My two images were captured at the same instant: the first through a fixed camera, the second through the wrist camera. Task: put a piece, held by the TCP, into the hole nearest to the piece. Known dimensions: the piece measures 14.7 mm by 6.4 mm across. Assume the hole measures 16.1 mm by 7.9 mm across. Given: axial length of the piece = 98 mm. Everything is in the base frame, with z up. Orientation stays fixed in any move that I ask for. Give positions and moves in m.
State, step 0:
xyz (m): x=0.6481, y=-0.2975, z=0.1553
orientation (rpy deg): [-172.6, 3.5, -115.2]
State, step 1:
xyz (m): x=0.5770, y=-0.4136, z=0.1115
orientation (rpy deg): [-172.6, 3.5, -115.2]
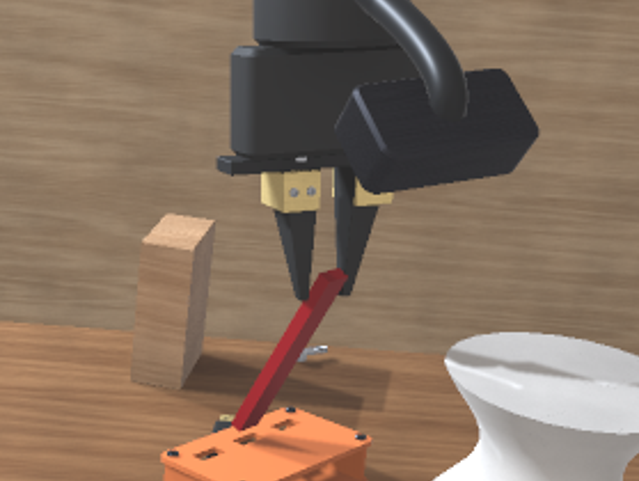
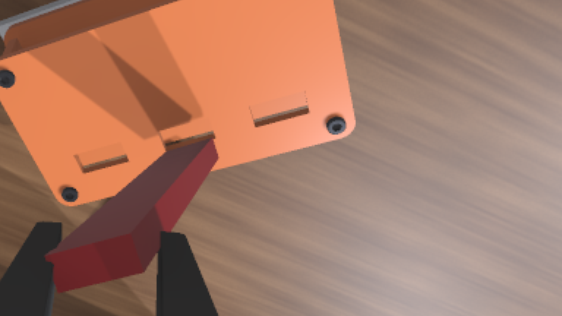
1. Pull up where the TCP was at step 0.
x=0.6481, y=-0.2975, z=0.1553
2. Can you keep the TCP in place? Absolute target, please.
x=0.5770, y=-0.4136, z=0.1115
